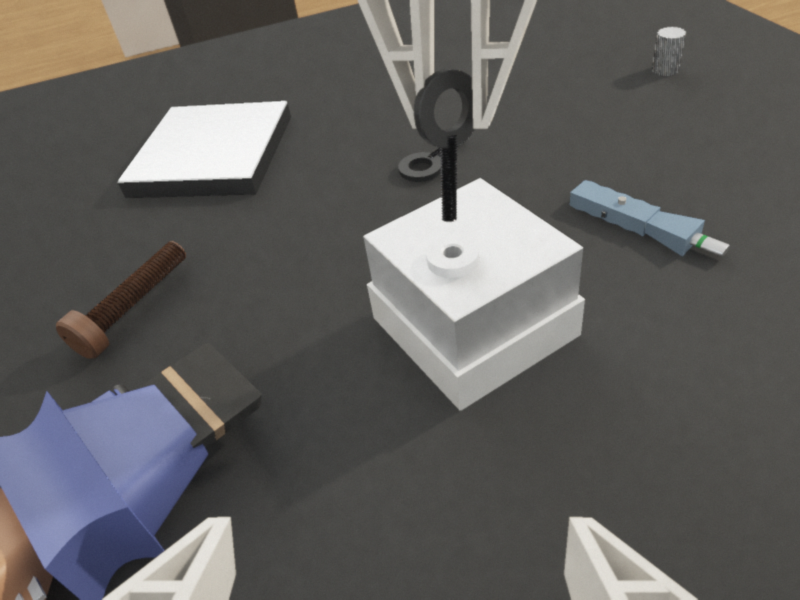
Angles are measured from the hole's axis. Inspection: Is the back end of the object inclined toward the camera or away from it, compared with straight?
The back end is inclined 18° away from the camera.
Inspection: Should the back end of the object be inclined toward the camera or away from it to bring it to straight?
The back end should be inclined 18° toward the camera.
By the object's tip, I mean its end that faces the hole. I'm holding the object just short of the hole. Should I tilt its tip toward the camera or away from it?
Away from the camera.
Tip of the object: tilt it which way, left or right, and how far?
4° to the right
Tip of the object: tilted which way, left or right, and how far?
4° to the left
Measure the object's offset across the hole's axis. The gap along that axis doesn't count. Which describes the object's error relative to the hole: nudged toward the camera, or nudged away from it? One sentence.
It's nudged away from the camera.
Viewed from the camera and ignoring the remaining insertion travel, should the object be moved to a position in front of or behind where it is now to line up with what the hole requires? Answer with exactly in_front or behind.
in_front
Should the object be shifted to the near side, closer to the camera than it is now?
Yes
